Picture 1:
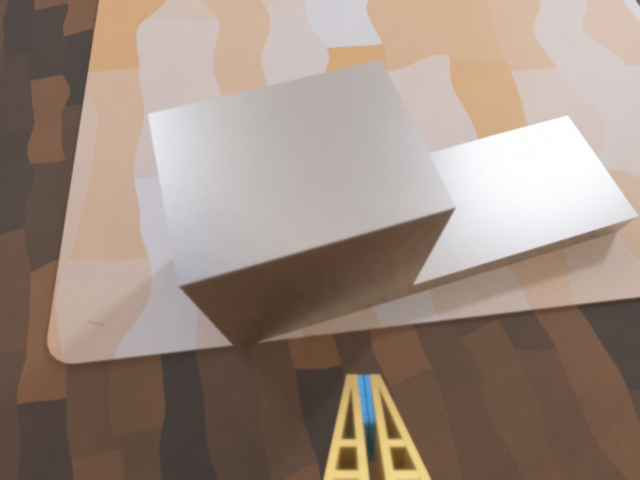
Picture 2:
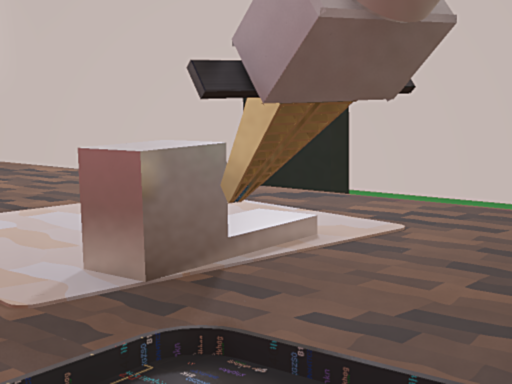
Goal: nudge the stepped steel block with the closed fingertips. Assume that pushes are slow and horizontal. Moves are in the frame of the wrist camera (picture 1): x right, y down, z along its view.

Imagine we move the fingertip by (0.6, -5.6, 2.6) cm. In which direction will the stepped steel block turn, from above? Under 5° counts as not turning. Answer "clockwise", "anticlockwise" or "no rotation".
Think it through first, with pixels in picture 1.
The push goes from (362, 393) to (371, 191).
In picture 1, it goes mostly up.
The center of mass is at (347, 216). Projected to the push's height, it's at (349, 190).
The push's line passes right of the center of mass.
Pushing up, right of the center of mass, turns it counterclockwise.
Answer: anticlockwise

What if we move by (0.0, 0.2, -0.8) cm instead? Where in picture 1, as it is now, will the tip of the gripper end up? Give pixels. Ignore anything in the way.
(365, 415)

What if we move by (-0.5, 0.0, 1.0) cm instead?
(342, 380)

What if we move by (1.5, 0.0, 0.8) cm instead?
(413, 382)

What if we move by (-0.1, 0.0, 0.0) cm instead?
(359, 393)
